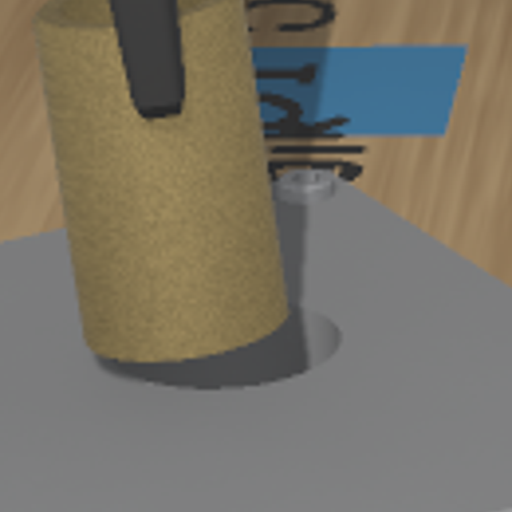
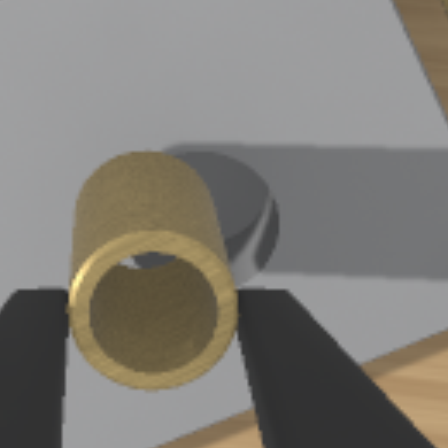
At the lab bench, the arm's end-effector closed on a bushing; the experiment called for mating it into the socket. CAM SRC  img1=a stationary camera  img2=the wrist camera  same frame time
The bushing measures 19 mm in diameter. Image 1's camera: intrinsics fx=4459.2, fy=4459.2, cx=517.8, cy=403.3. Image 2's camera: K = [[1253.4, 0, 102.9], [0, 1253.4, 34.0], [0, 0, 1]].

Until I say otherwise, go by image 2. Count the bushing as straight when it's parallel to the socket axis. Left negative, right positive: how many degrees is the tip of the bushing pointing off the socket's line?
-3.2°
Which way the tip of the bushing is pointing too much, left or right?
It points too much to the left.
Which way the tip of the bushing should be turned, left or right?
It should be turned to the right.
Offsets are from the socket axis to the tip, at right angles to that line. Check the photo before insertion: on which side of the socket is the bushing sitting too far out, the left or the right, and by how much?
The left, 8 mm
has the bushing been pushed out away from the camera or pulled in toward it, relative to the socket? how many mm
pulled in toward the camera, 3 mm
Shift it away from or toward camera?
Away
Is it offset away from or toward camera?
Toward
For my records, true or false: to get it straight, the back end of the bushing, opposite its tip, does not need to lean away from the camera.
False
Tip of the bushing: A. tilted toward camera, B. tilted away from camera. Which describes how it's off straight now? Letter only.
B
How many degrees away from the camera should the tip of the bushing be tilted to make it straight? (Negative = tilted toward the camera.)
-4.9°
